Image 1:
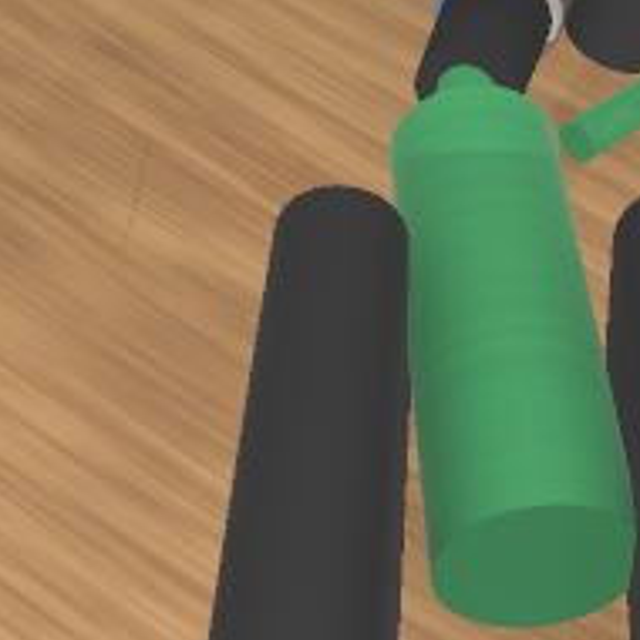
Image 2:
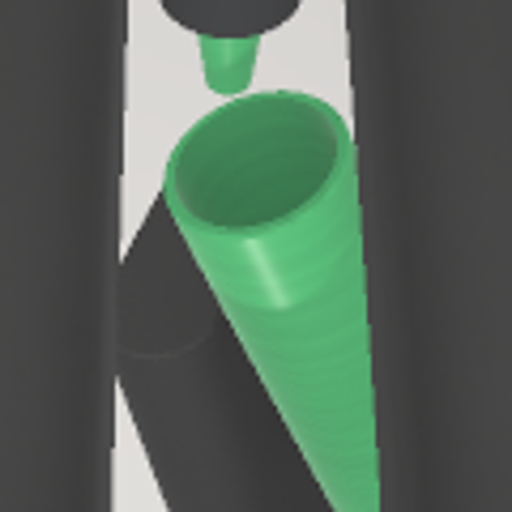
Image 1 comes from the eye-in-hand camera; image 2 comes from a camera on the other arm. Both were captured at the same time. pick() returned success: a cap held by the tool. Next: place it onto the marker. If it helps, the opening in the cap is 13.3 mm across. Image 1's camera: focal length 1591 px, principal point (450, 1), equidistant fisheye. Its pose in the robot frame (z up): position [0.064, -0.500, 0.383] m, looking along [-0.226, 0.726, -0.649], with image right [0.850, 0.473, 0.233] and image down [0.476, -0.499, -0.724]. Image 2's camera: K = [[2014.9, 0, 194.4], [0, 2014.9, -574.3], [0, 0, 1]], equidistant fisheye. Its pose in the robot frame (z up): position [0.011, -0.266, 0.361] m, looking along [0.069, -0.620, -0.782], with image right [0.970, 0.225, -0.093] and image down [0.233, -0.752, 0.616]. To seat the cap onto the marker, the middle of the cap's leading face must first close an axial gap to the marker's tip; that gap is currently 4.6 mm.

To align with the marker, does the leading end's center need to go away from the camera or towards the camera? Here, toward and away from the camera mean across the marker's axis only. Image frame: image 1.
Away

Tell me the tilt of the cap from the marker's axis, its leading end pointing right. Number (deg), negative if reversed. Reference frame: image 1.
-18

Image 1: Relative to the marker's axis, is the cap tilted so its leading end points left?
Yes

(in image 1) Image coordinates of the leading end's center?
(472, 148)

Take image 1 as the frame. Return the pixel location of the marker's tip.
(444, 148)

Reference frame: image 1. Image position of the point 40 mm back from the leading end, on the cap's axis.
(526, 490)

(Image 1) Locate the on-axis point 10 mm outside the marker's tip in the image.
(420, 209)

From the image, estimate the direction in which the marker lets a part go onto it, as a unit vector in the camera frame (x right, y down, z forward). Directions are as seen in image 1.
[0.22, -0.48, 0.85]

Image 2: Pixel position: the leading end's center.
(255, 161)

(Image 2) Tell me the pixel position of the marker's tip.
(228, 78)

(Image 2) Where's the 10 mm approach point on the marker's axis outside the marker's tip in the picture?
(227, 158)

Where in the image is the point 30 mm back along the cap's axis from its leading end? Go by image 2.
(355, 369)

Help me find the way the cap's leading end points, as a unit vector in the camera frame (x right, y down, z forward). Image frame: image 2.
[-0.31, -0.84, -0.44]

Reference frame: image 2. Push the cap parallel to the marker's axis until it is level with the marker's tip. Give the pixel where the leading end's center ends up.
(256, 123)

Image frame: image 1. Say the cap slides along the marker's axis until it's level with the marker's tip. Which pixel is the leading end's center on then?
(482, 121)

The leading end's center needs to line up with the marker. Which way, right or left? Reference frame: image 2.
Left

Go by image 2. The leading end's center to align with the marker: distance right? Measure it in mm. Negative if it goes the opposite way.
-2
